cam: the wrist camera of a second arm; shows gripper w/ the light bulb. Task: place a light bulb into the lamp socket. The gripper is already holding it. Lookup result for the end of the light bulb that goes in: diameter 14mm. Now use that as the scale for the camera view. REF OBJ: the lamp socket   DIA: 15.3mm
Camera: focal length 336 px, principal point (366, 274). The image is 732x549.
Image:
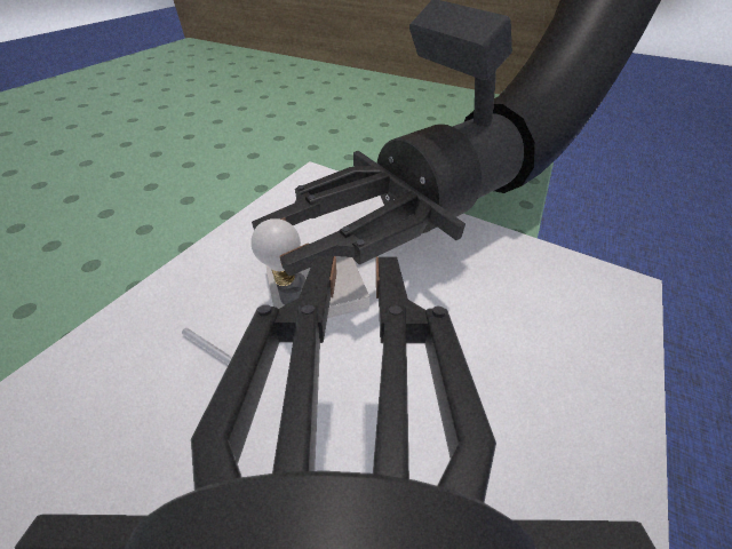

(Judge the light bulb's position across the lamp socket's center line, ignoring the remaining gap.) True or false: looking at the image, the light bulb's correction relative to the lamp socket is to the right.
True
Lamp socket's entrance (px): (291, 282)
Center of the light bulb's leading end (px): (285, 278)
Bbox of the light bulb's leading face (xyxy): [275, 271, 295, 286]
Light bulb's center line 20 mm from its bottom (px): (279, 256)
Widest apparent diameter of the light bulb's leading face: 20 px
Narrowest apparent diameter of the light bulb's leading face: 14 px
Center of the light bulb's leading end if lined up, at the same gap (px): (290, 276)
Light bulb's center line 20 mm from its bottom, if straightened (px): (280, 257)
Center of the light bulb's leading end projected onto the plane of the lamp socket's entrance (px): (286, 285)
